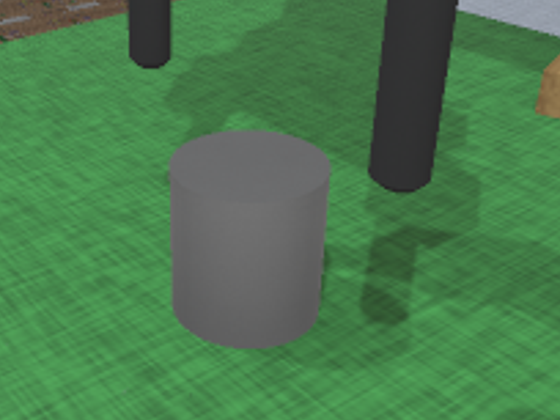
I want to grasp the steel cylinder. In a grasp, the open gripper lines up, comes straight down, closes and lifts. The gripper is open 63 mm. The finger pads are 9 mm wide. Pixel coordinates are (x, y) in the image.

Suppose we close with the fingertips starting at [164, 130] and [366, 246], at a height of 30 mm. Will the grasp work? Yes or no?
Yes
